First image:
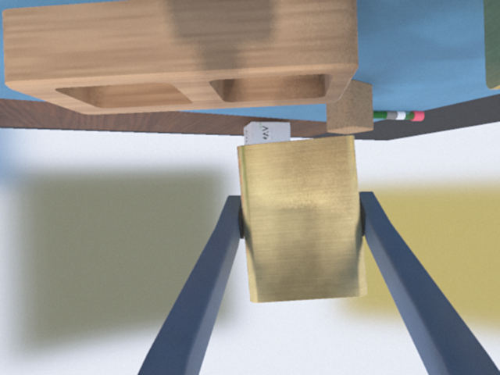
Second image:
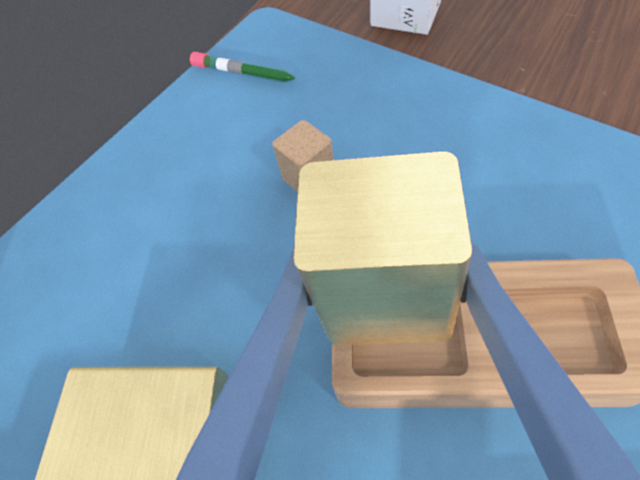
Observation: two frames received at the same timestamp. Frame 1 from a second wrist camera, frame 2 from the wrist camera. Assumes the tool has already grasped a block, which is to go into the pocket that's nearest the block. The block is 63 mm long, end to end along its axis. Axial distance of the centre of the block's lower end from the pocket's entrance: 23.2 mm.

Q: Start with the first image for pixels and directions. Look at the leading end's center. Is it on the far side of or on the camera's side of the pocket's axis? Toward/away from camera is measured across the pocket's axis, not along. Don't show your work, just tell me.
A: far side
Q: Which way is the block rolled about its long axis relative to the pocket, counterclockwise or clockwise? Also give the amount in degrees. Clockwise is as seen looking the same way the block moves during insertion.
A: 0°
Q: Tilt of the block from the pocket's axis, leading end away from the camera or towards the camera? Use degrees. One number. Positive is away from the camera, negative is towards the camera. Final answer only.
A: -1
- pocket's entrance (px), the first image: [272, 89]
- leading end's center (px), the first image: [294, 144]
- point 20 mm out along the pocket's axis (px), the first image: [273, 136]
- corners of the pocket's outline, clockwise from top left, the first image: [206, 80], [334, 73], [324, 97], [224, 102]
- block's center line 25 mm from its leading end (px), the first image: [298, 201]
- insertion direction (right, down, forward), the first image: [-0.03, -1.00, 0.00]
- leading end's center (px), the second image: [387, 297]
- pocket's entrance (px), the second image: [407, 331]
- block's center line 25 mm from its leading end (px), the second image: [384, 269]
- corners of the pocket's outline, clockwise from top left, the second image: [351, 292], [458, 289], [469, 375], [352, 376]
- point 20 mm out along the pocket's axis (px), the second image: [410, 314]
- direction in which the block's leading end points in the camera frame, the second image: [0.13, 0.51, 0.85]
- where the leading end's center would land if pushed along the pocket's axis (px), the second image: [386, 318]
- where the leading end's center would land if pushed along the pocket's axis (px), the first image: [292, 92]
